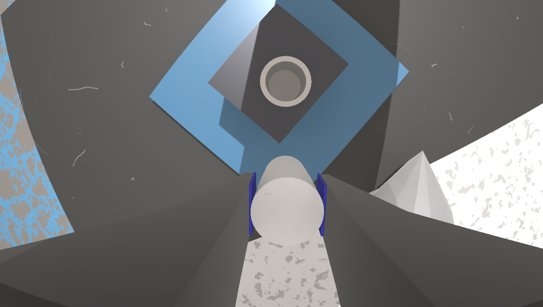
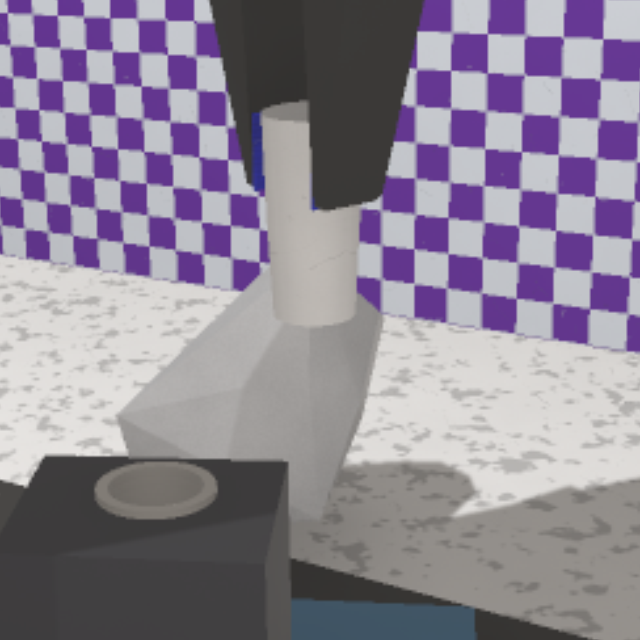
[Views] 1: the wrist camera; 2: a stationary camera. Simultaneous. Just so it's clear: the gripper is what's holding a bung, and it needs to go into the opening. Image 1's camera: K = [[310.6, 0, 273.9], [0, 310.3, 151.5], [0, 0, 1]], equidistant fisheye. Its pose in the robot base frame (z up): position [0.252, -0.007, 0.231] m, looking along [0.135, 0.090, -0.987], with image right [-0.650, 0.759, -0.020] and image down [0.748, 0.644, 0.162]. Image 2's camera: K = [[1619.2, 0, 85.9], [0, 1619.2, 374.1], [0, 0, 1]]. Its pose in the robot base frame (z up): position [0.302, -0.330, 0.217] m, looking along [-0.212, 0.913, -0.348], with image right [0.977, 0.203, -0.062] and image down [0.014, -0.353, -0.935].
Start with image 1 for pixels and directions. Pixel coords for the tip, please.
(285, 176)
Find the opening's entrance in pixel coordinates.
(285, 81)
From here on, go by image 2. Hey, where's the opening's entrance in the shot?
(155, 485)
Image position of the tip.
(314, 313)
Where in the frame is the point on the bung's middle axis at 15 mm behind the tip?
(313, 248)
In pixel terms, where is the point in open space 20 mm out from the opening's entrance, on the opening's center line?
(151, 400)
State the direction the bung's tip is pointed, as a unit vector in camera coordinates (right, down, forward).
[0.06, 0.94, 0.35]
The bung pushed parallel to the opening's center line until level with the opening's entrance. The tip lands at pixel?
(316, 440)
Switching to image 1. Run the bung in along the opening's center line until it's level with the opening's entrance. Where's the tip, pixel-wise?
(284, 162)
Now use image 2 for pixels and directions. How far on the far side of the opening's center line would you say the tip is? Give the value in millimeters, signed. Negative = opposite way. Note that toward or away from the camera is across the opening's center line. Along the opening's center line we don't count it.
23
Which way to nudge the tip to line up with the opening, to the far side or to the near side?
near side
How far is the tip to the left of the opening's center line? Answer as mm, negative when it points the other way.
-36
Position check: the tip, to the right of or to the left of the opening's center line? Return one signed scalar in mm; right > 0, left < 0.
36
